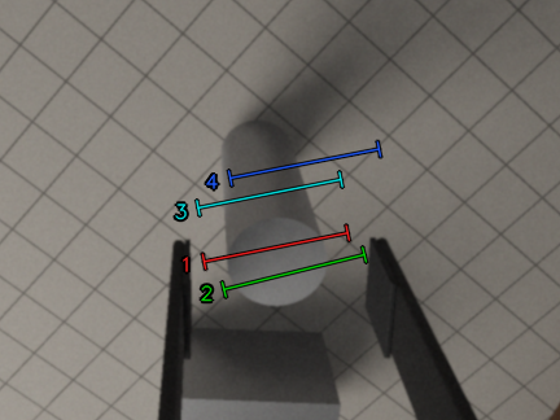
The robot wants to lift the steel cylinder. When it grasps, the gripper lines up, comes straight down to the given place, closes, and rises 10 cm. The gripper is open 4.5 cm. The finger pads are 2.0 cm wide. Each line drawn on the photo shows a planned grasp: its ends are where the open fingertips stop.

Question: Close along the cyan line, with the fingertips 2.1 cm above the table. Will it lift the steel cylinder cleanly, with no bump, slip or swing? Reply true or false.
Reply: true
